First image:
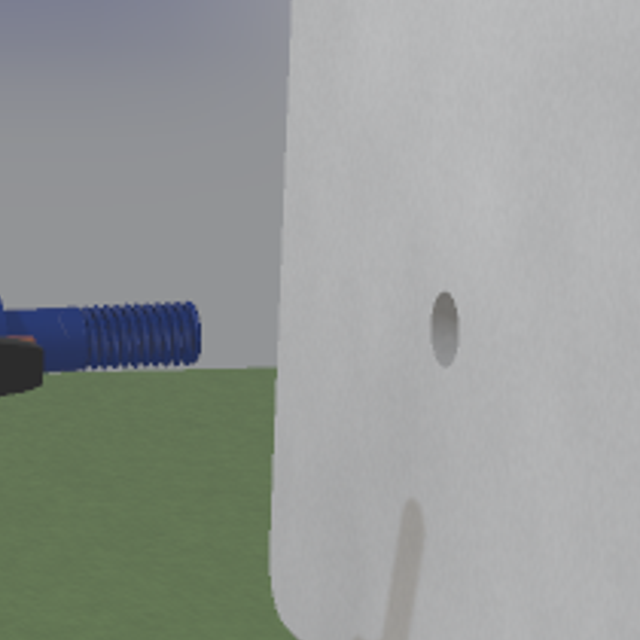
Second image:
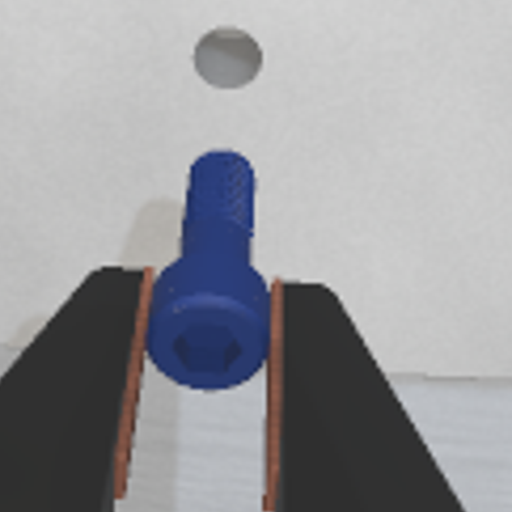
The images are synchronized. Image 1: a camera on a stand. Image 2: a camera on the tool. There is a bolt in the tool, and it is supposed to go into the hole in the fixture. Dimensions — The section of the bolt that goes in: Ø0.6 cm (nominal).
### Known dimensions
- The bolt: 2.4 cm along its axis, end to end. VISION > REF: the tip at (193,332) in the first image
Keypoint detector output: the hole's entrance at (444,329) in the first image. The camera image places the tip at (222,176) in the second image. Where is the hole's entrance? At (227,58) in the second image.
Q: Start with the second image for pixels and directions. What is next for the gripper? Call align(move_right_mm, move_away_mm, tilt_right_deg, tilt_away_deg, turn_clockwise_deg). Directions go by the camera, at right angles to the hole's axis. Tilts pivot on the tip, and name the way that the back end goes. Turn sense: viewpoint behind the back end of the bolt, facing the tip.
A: align(-0.4, -0.2, 0, -3, 0)
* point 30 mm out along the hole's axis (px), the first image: (128,329)
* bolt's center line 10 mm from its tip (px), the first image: (85,338)
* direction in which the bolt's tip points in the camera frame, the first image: [0.99, -0.04, 0.14]
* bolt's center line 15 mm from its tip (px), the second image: (213,276)
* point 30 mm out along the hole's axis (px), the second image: (214,207)
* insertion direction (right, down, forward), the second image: [0.04, -0.37, 0.93]
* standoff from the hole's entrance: 24.1 mm
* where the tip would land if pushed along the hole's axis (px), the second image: (231,60)
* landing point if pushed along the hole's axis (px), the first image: (446,332)

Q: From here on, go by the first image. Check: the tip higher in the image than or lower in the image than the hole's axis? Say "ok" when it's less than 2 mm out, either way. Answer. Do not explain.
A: ok
